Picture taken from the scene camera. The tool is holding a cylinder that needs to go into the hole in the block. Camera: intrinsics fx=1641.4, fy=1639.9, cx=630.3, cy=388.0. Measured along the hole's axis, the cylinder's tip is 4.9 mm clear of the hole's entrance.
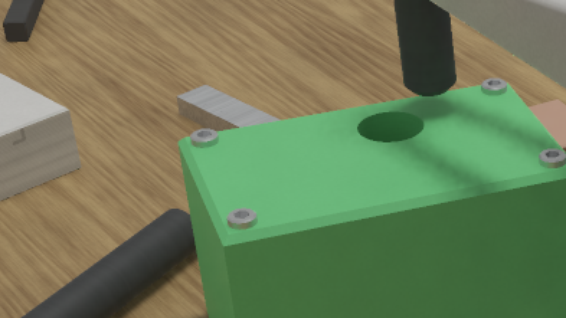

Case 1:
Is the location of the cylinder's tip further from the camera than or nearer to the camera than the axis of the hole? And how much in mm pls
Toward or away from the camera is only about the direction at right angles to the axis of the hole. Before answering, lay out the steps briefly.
Tip at (430, 88), hole at (390, 126)
Gap along the axis ≈ 4.9 mm
Pushed straight in, it lands at (432, 107)
Its miss has a component of 17.1 px further from the camera
Scale that way ≈ 1.92 px/mm
Offset = 17.1 / 1.92 = 8.9 mm
Answer: Further, 8.9 mm
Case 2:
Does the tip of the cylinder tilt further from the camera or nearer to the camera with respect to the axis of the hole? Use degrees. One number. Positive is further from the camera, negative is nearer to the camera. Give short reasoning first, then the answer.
Tip at (430, 88)
10 mm back along its center line: (426, 49)
If it were straight, that would be at (428, 49)
The difference has a component of 0.2 px further from the camera
At about 1.8 px/mm, that's 0.2 / 1.8 = 0.1 mm
Its upper end leans asin(0.1 / 10) = 1° that way, so its tip points nearer to the camera
Answer: -1
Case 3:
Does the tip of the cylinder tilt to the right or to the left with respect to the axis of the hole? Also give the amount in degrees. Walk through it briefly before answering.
Tip at (430, 88)
10 mm back along its center line: (426, 49)
If it were straight, that would be at (428, 49)
The difference has a component of 1.6 px to the left
At about 4.31 px/mm, that's 1.6 / 4.31 = 0.4 mm
Its upper end leans asin(0.4 / 10) = 2° that way, so its tip points to the right
Answer: Right, 2°
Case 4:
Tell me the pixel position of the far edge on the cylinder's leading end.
(430, 80)
